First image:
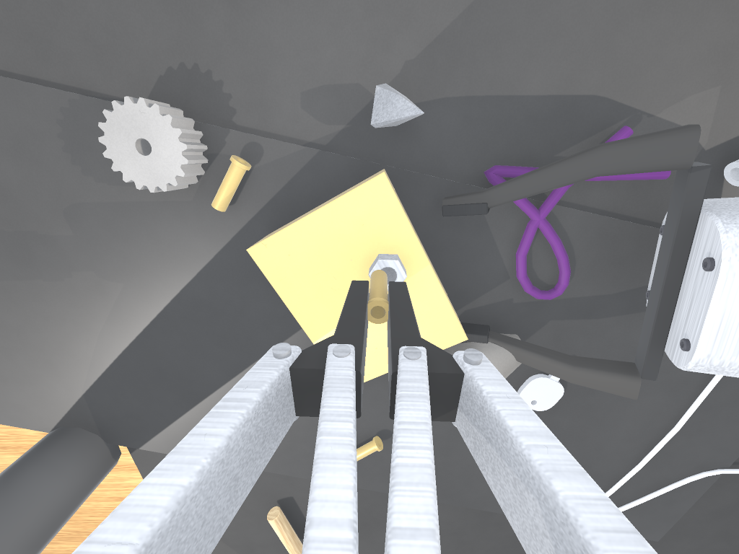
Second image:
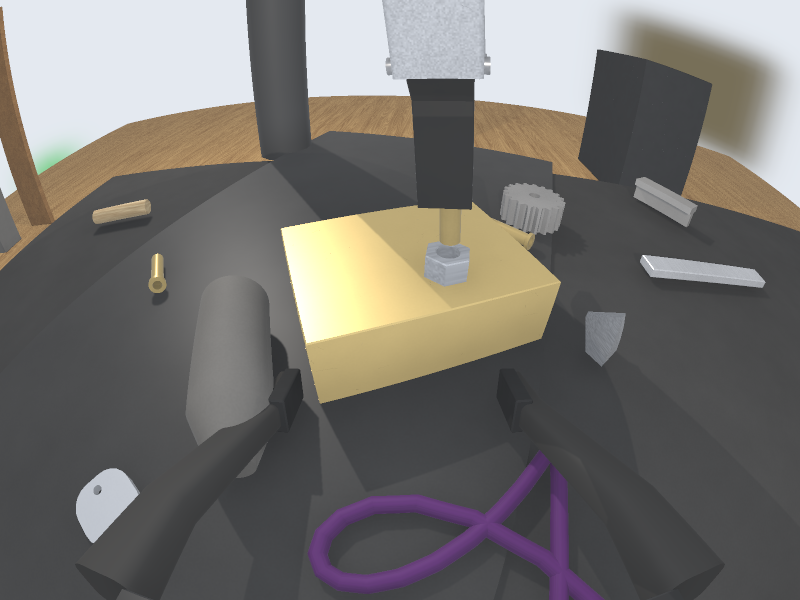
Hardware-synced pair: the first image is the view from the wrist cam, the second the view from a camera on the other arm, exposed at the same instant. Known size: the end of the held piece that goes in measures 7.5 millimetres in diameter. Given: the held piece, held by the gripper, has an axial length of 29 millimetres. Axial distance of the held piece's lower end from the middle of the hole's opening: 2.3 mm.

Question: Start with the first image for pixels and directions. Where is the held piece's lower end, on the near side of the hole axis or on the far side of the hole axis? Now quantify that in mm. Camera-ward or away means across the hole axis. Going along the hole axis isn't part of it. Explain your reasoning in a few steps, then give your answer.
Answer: The first image: tip at (379, 277), hole at (387, 276)
The second image: tip at (450, 240), hole at (448, 251)
Let g be the gap along the axis, d the offset away from the first image's camera, and s the offset to the right in the first image
s ≈ -3.9 mm
In the first image it looks 0.4 mm out along the axis: 0.37 g + 0.93 d + 0.04 s = 0.4
In the second image it looks 4.1 mm out along the axis: 0.84 g - 0.01 d - 0.53 s = 4.1
Solving: g = 2.4 mm, d = -0.4 mm
So: 0.4 mm to the near side
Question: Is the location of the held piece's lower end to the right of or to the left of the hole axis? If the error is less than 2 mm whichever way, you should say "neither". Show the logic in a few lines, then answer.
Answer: Tip at (379, 277), hole at (387, 276)
Gap along the axis ≈ 2.3 mm
Pushed straight in, it lands at (379, 275)
Its miss has a component of 8.7 px left
Scale that way ≈ 2.19 px/mm
Offset = 8.7 / 2.19 = 4.0 mm
So: Left
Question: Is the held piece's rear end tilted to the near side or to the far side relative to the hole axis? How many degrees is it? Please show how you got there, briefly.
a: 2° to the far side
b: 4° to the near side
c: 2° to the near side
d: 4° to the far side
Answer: Tip at (379, 277)
20 mm back along its center line: (378, 300)
If it were straight, that would be at (378, 296)
The difference has a component of 3.5 px to the far side
At about 2.32 px/mm, that's 3.5 / 2.32 = 1.5 mm
Its rear end leans asin(1.5 / 20) = 4° that way, so its tip points to the near side
So: d
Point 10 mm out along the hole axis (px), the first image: (387, 284)
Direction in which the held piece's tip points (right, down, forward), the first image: [0.03, -0.44, 0.90]
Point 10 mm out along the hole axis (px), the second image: (450, 226)
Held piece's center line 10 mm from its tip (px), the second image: (450, 215)
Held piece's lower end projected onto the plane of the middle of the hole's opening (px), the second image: (449, 245)
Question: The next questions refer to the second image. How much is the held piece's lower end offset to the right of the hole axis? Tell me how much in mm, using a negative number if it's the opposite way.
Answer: 0.2
